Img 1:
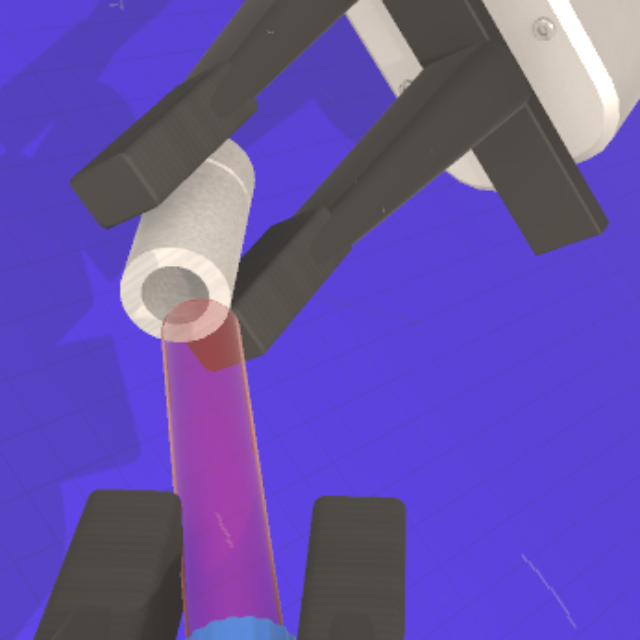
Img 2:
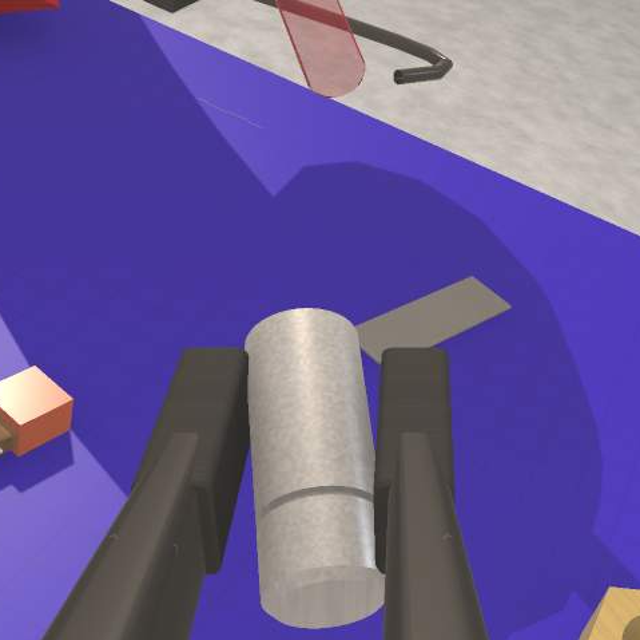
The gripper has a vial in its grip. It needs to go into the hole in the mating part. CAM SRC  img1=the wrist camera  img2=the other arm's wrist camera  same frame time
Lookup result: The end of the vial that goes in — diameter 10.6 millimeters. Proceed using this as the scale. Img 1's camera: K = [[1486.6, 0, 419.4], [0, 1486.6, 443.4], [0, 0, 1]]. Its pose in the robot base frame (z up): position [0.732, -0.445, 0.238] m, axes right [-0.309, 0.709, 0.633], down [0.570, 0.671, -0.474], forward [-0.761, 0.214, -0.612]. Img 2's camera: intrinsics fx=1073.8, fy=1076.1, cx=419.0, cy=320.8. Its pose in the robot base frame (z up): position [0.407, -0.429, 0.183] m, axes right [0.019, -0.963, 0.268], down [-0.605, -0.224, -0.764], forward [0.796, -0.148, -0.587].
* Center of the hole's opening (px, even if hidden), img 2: (301, 343)
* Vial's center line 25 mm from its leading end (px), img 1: (214, 449)
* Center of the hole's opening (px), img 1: (175, 295)
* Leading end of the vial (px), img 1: (200, 327)
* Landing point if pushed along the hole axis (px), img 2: (365, 255)
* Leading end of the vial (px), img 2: (337, 77)
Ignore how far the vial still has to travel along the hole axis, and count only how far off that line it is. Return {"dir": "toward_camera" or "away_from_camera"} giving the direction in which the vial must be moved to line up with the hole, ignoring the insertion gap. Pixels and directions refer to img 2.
{"dir": "away_from_camera"}
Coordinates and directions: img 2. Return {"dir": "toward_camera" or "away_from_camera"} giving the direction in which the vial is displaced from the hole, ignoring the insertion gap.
{"dir": "toward_camera"}
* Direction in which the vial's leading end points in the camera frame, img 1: [-0.18, -0.66, 0.73]
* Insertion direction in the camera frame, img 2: [0.15, 0.78, -0.61]
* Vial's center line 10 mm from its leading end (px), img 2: (321, 37)
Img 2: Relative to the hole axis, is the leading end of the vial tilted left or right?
Right
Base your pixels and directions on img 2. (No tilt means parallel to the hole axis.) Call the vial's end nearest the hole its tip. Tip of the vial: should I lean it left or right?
Left.
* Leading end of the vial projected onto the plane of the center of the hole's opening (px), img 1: (231, 187)
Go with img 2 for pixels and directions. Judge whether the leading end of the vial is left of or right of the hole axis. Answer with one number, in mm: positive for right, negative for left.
12
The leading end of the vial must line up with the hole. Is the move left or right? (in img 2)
Left
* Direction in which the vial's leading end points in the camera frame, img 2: [0.32, 0.81, -0.49]
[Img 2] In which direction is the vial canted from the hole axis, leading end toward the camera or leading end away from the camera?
Away
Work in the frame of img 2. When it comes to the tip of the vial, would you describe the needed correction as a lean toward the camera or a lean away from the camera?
Toward
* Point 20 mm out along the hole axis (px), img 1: (157, 362)
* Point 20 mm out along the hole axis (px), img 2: (292, 252)
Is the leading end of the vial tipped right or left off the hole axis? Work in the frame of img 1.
Left
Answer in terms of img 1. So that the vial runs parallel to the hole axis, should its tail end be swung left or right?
Left
